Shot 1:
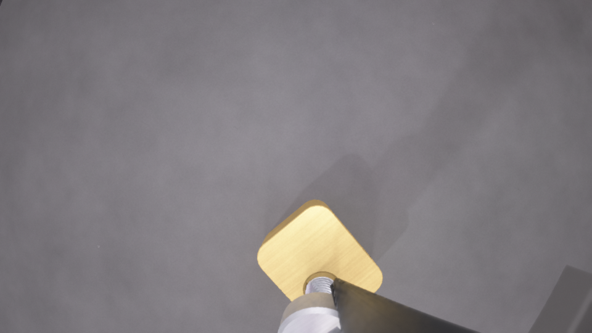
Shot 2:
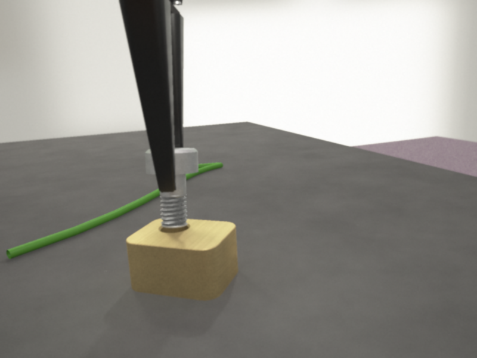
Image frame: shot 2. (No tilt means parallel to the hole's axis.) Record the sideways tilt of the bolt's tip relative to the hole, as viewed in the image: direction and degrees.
Left, 3°
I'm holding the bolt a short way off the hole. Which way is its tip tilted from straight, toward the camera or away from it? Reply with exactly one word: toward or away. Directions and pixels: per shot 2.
toward
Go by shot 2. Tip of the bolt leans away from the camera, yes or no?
No
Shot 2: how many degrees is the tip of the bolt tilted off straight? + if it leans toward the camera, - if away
+7°
